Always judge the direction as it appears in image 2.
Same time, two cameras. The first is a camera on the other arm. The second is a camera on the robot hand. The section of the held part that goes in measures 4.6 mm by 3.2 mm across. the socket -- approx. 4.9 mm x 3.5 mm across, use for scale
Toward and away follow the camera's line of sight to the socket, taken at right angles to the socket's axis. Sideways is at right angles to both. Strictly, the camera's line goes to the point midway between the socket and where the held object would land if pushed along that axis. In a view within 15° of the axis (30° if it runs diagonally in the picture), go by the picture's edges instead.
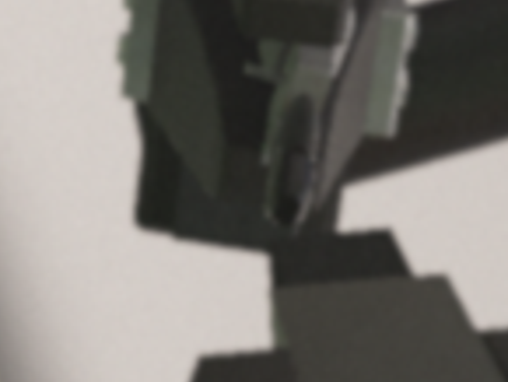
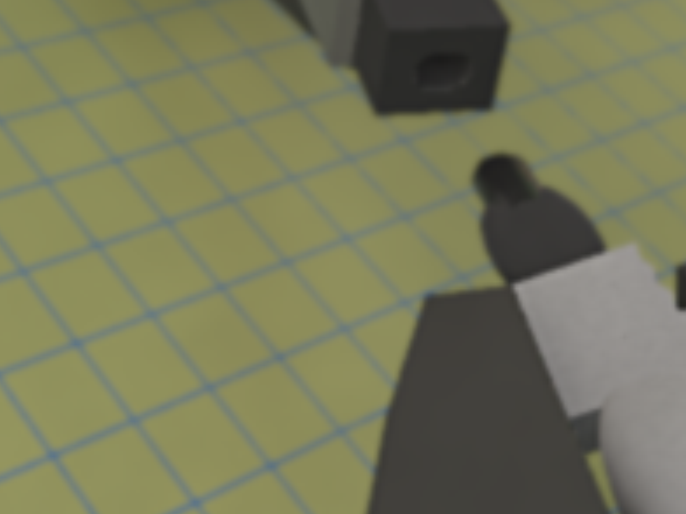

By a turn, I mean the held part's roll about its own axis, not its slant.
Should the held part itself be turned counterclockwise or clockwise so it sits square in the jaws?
clockwise
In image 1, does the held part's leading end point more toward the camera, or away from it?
toward
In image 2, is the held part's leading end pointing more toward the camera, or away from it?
away
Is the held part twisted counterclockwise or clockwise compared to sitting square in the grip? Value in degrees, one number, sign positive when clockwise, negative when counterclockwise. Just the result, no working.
-11
